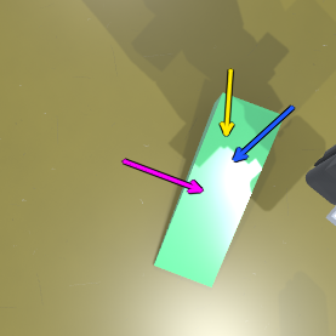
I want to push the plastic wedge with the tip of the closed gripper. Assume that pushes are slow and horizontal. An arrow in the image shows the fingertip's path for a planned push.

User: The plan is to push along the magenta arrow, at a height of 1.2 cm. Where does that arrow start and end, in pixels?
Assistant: From (124, 161) to (200, 190)

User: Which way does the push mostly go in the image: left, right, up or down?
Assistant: right

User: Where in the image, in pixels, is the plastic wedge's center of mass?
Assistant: (223, 171)

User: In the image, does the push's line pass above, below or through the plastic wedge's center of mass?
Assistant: Below it

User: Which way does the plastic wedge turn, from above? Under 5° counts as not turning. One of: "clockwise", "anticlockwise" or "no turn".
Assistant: anticlockwise
